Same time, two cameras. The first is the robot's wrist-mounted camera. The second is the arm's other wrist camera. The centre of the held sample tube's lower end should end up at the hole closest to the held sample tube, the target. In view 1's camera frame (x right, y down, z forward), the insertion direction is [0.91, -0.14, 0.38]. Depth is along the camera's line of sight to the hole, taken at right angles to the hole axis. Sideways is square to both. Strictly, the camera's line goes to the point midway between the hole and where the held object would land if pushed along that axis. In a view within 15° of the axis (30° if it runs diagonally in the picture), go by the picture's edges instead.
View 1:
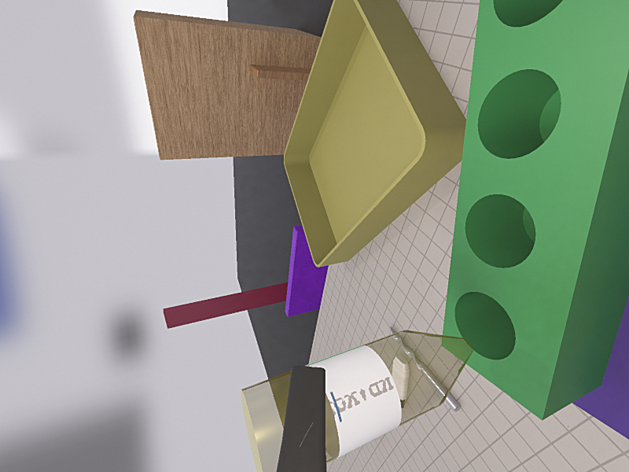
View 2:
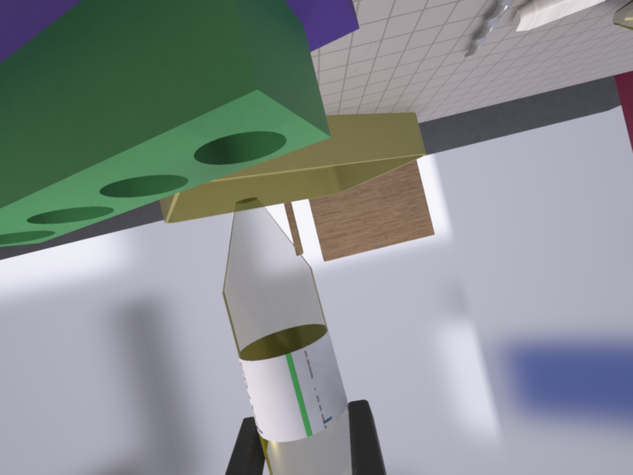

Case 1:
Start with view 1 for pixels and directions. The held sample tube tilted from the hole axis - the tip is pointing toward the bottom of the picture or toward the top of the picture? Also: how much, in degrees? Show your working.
Tip at (465, 346)
50 mm back along its center line: (351, 395)
If it were straight, that would be at (350, 390)
The difference has a component of 4.7 px toward the bottom of the picture
At about 3.58 px/mm, that's 4.7 / 3.58 = 1.3 mm
Its tail end leans asin(1.3 / 50) = 1° that way, so its tip points toward the top of the picture
Final answer: Up, 1°

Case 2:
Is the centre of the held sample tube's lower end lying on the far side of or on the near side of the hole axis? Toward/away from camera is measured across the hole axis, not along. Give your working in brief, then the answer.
View 1: tip at (465, 346), hole at (482, 325)
View 2: tip at (246, 200), hole at (241, 149)
Let g be the gap along the axis, d the offset away from view 1's camera, and s the offset downward in view 1
s ≈ 5.0 mm
In view 1 it looks 9.0 mm out along the axis: 0.7 g + 0.71 d - 0.02 s = 9.0
In view 2 it looks -2.0 mm across the axis (right is positive): 0.98 d + 0.22 s = -2.0
Solving: g = 16.2 mm, d = -3.2 mm
Final answer: Near side

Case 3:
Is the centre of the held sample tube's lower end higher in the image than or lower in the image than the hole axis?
Lower
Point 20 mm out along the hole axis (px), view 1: (445, 338)
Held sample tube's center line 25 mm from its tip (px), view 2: (269, 285)
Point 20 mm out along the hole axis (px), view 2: (257, 214)
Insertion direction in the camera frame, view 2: [-0.24, -0.97, 0.00]
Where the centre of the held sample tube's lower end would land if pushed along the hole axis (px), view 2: (233, 145)
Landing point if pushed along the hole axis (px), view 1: (494, 335)

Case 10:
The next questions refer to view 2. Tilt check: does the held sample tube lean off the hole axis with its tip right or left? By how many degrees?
Left, 1°
